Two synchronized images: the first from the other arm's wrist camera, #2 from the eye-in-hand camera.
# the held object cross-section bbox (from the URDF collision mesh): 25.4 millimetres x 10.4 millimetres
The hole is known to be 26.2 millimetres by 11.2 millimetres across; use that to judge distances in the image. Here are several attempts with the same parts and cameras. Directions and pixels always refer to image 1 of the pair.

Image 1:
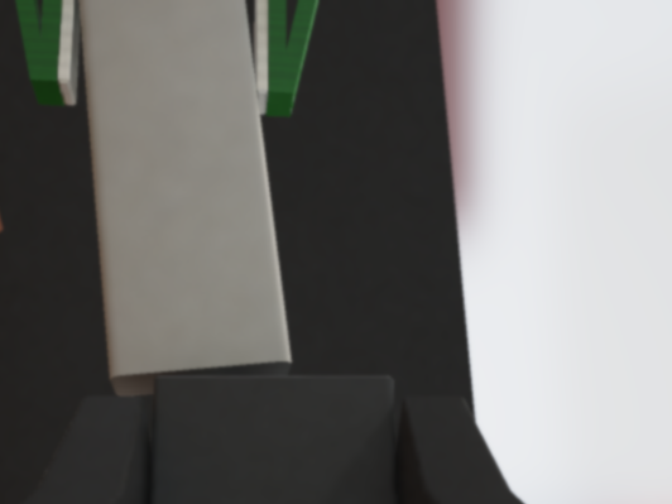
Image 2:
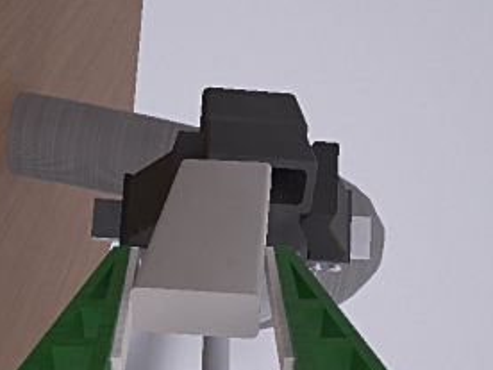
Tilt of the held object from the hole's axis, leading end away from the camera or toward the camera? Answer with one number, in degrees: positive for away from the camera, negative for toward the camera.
0

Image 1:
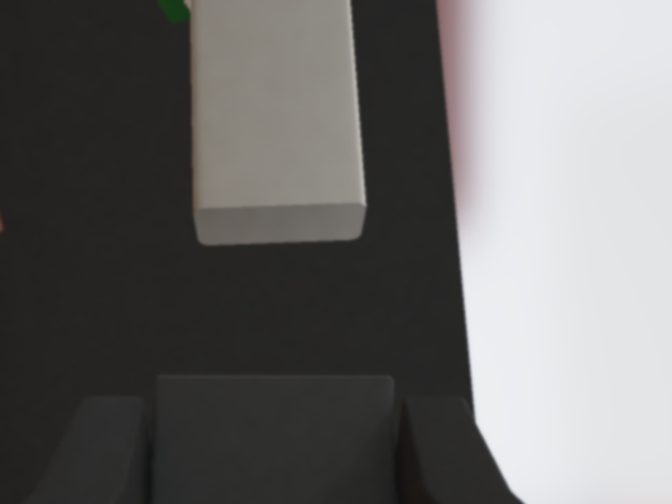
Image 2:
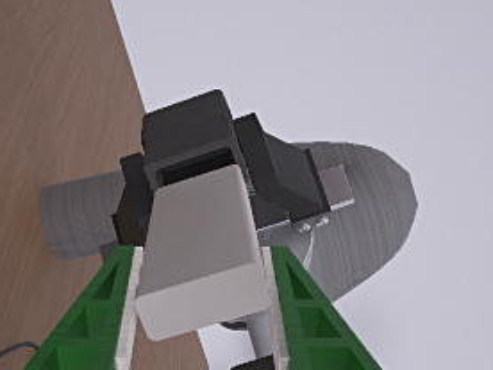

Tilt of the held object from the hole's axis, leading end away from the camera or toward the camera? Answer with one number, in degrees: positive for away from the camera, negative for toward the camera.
-3

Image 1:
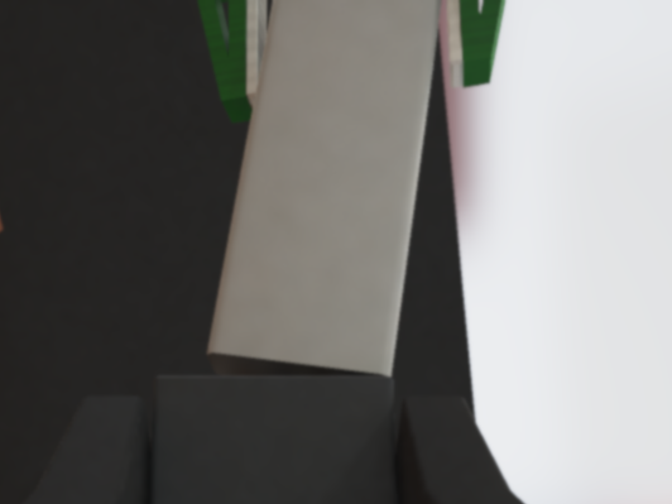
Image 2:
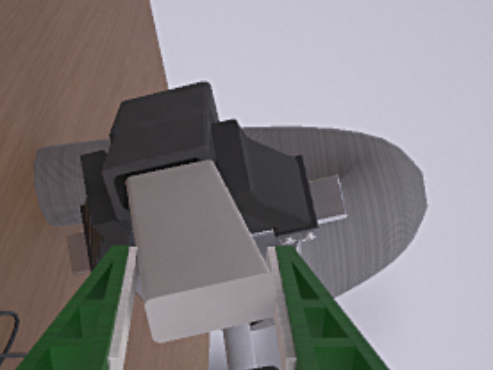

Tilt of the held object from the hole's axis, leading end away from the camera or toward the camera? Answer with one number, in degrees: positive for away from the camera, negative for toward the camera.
0
